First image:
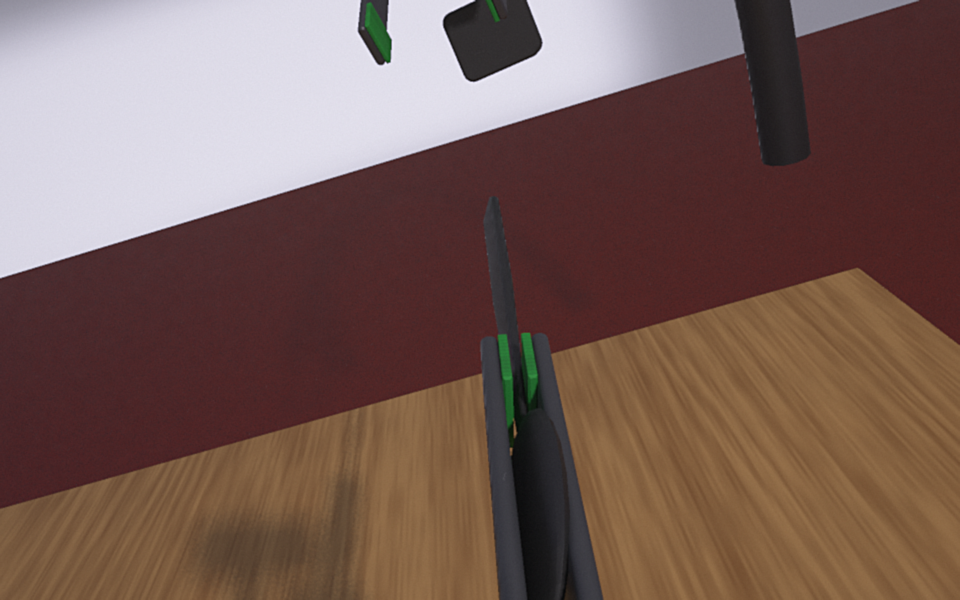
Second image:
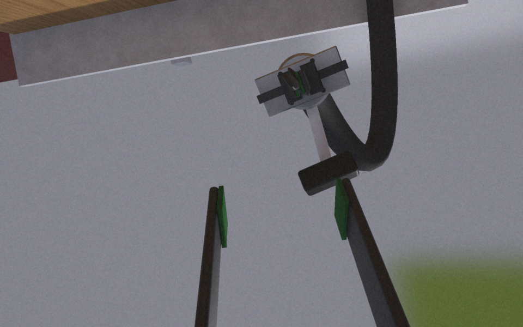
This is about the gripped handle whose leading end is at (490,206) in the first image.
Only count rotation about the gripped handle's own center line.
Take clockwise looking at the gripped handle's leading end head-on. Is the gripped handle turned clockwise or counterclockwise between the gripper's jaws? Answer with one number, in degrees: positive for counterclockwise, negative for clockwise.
15
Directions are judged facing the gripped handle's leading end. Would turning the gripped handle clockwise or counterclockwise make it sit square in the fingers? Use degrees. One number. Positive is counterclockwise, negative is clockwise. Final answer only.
-15
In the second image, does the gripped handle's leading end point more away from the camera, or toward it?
toward
